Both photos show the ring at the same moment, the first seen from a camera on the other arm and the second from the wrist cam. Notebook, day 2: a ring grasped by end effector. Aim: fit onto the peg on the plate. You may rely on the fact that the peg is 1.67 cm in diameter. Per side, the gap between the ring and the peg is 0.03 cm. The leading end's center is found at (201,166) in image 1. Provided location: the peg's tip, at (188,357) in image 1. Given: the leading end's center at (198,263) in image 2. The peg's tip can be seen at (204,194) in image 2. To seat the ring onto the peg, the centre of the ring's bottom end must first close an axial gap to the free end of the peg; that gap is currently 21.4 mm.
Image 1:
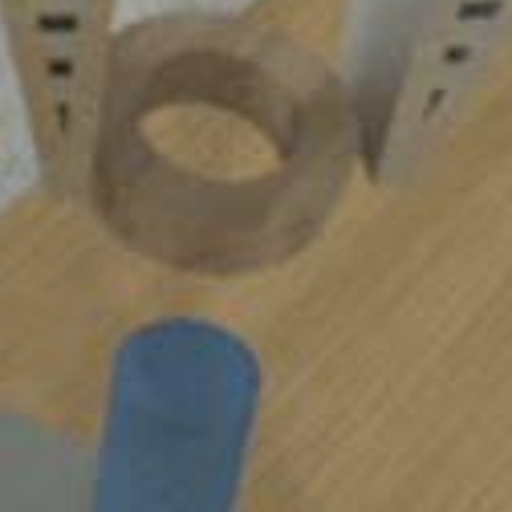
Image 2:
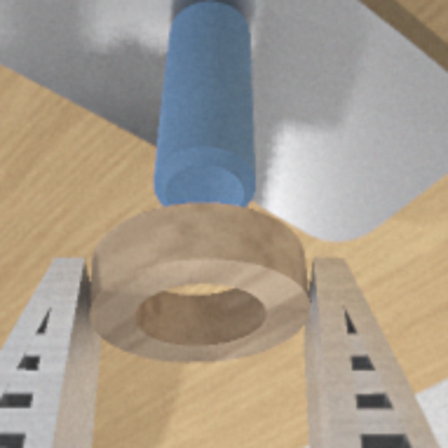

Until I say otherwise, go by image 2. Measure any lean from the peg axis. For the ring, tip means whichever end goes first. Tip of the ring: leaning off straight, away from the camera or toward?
Toward
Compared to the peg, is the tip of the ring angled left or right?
Left.
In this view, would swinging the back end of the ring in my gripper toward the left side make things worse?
No
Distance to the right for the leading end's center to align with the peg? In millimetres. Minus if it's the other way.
0.5
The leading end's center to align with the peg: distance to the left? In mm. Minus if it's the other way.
-0.5
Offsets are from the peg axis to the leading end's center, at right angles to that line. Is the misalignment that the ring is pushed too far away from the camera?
No
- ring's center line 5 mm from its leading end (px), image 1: (211,134)
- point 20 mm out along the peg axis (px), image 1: (214,220)
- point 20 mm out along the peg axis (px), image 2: (201,289)
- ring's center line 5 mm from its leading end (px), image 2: (199,295)
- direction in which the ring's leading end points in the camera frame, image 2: [-0.05, -0.91, 0.42]
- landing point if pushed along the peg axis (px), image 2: (202,161)
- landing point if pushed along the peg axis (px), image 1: (176,313)
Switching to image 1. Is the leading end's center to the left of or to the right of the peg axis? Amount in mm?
left, 2.3 mm
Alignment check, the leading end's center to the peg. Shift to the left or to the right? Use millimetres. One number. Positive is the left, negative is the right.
-2.3
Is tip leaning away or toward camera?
away
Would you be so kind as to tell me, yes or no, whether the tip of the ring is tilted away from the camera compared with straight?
Yes
